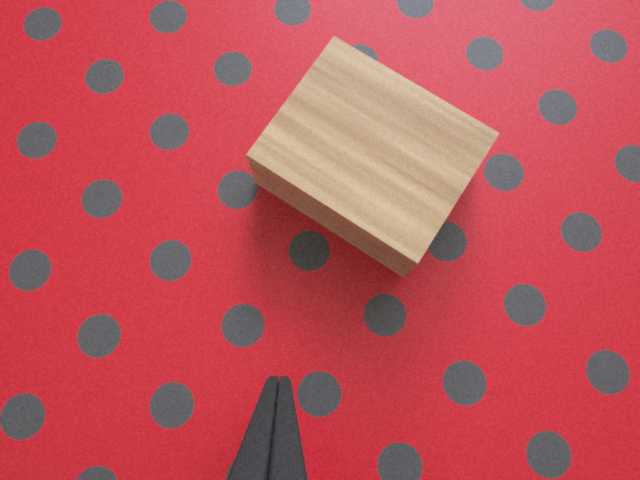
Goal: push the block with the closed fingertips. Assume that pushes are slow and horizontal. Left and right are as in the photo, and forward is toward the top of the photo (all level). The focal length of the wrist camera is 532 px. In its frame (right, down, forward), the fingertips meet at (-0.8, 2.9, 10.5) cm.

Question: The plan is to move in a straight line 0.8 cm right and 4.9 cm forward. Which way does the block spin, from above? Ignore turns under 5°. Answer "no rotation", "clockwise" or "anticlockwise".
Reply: clockwise
